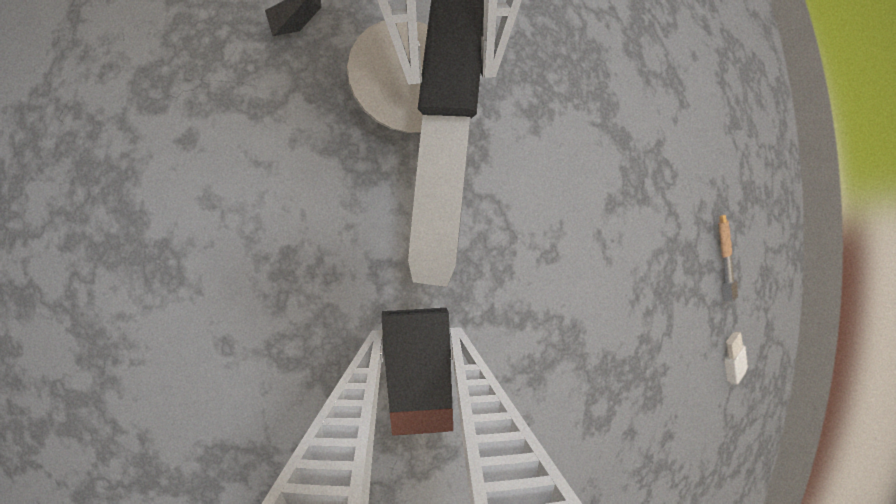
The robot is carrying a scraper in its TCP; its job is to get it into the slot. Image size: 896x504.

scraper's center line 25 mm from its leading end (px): (436, 217)
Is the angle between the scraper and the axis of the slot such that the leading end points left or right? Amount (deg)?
8 degrees left
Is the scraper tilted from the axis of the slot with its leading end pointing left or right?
left
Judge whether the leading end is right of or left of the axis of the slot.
right
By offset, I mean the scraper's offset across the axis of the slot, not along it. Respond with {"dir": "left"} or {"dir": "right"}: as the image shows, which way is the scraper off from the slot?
{"dir": "right"}
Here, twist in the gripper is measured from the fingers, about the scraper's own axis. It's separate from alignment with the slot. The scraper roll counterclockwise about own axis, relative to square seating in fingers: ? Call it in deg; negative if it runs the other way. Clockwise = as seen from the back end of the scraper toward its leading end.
-19
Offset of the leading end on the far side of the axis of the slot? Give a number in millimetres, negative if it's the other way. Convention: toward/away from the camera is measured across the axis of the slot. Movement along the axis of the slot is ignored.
2.7
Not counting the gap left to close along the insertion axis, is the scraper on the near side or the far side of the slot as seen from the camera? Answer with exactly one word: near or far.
far
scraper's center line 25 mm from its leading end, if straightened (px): (427, 217)
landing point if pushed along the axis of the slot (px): (431, 309)
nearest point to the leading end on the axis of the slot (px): (413, 286)
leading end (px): (430, 284)
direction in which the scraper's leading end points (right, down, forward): [-0.10, 0.99, 0.07]
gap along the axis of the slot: 9.6 mm
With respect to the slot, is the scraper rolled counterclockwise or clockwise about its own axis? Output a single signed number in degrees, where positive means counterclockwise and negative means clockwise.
-19
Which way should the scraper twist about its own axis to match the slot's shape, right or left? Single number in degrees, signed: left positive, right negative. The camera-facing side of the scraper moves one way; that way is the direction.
-19
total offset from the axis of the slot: 6.8 mm
